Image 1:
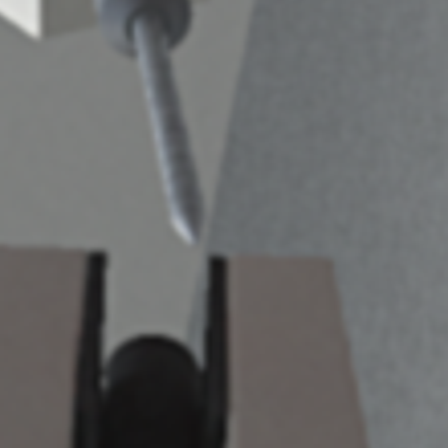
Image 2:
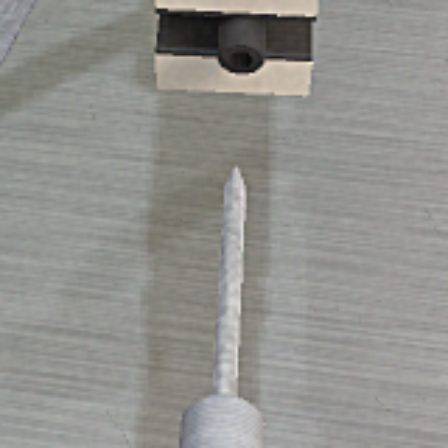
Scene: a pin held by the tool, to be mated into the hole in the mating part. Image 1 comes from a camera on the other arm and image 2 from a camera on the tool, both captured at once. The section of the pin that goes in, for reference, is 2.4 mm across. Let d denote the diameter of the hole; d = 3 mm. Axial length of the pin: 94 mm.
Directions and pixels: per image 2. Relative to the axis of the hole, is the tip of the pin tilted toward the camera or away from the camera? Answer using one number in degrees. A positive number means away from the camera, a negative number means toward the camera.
7.0

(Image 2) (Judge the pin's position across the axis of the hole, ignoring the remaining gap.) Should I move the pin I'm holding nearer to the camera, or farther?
I should move it nearer.
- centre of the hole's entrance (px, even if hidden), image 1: (152, 372)
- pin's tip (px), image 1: (195, 244)
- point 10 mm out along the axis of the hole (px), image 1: (156, 282)
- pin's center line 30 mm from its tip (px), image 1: (153, 49)
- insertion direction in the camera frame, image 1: [0.01, 0.28, -0.96]
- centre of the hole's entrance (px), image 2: (241, 59)
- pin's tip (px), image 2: (236, 167)
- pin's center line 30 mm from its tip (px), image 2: (225, 370)
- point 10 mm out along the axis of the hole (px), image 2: (238, 120)
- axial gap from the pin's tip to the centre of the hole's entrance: 15.0 mm
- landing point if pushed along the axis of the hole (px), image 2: (240, 74)
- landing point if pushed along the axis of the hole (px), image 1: (194, 373)

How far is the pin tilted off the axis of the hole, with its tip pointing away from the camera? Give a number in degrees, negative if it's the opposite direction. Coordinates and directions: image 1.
0.3
